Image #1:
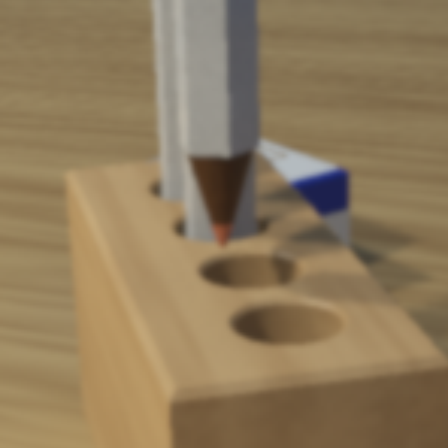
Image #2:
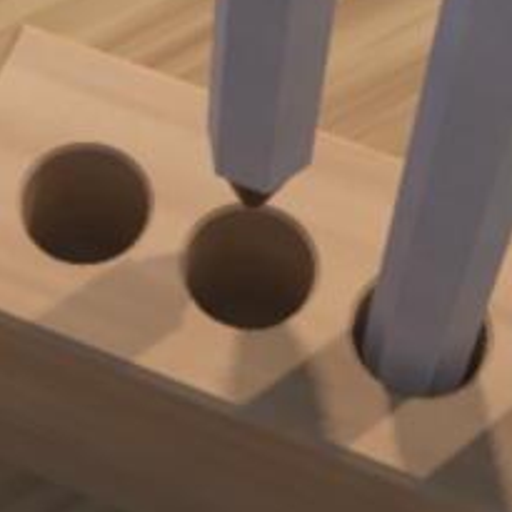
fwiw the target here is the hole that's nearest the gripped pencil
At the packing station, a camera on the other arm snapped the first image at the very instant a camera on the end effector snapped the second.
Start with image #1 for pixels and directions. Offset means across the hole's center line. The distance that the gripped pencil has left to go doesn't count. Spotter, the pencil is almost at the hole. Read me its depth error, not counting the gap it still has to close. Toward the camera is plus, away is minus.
+2 mm
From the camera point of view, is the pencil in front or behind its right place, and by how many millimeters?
In front, 2 mm
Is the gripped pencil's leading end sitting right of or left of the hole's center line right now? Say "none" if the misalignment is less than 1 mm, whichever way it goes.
left
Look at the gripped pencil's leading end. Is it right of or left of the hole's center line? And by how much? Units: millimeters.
3 mm left
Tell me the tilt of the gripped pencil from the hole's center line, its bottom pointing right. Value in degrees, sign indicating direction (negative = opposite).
0
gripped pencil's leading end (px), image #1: (223, 246)
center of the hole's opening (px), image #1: (252, 268)
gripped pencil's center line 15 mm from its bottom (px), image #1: (219, 126)
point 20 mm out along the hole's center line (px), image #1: (248, 111)
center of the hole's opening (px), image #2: (249, 266)
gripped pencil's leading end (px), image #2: (251, 208)
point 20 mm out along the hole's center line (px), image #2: (259, 169)
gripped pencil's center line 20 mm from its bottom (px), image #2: (262, 105)
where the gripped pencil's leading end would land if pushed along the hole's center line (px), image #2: (249, 226)
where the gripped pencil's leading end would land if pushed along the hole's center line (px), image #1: (223, 276)
